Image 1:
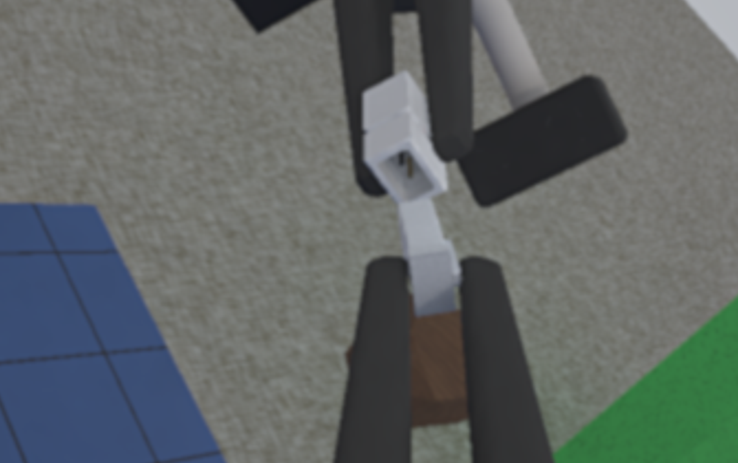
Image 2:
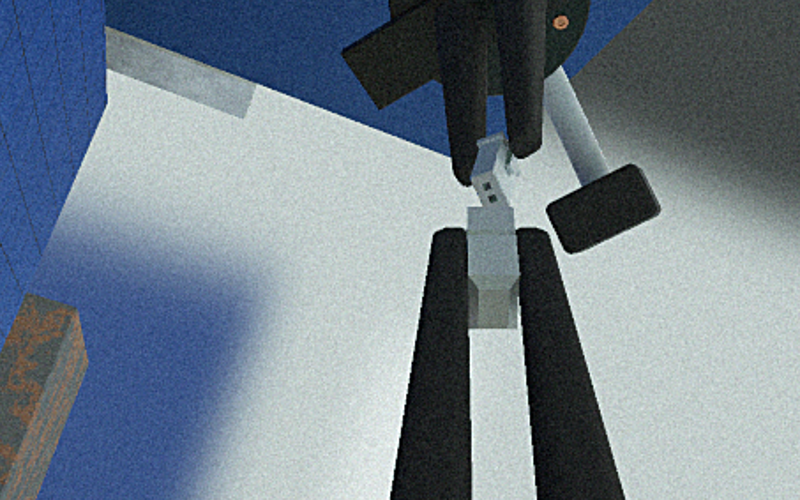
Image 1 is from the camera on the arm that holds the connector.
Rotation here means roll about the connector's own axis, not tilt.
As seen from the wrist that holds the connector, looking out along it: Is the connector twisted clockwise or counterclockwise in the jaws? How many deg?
7 degrees counterclockwise

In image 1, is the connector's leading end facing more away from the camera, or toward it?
Away

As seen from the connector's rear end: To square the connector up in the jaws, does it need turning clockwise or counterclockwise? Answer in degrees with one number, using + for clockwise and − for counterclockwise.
7

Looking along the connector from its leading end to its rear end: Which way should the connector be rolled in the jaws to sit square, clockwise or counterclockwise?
Counterclockwise

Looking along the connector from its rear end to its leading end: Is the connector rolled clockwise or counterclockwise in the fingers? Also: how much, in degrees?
7 degrees counterclockwise
